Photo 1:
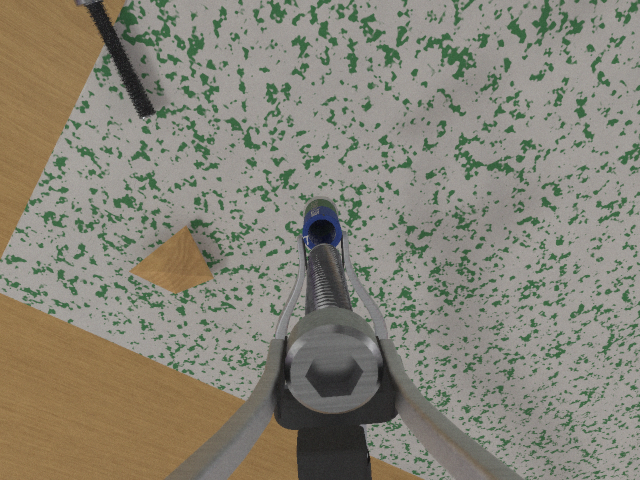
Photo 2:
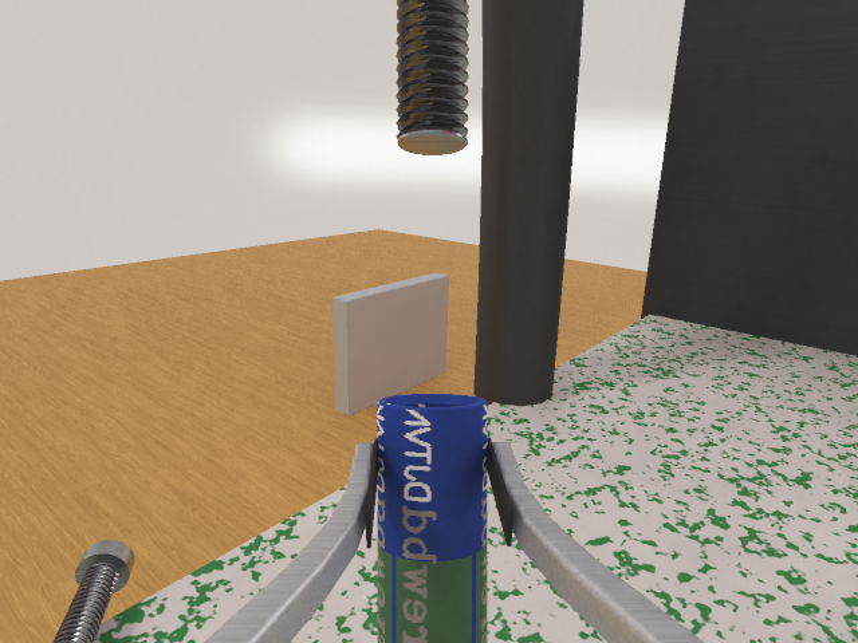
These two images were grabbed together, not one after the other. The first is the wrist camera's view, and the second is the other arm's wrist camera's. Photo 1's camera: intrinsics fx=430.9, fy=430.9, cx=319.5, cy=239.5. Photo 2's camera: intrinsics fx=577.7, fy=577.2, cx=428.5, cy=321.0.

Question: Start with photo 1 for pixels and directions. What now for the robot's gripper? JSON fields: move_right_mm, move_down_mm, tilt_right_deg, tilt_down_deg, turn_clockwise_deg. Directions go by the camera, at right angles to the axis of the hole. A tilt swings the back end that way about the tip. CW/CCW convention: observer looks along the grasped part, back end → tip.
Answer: {"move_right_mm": 0.0, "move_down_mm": 0.4, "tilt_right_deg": 0, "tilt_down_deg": 0, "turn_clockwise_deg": 0}

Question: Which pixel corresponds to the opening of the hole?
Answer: [322, 233]

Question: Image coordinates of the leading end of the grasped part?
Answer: [324, 258]

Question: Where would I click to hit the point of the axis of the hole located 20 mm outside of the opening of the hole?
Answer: [322, 241]

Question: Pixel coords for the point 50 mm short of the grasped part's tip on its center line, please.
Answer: [327, 297]

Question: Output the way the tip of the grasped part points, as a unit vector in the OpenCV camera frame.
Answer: [-0.01, -0.23, 0.97]

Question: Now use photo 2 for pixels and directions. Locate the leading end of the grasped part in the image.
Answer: [432, 146]

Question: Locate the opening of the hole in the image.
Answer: [432, 400]

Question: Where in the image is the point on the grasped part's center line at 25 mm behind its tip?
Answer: [432, 31]

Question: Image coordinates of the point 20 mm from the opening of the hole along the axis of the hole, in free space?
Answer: [432, 308]

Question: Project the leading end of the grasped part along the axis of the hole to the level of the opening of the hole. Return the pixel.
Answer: [432, 399]

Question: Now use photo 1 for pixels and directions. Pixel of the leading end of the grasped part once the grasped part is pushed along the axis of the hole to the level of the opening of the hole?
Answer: [322, 233]

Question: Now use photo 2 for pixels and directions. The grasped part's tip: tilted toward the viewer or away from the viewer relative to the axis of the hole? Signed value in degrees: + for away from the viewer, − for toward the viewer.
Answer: 0.0
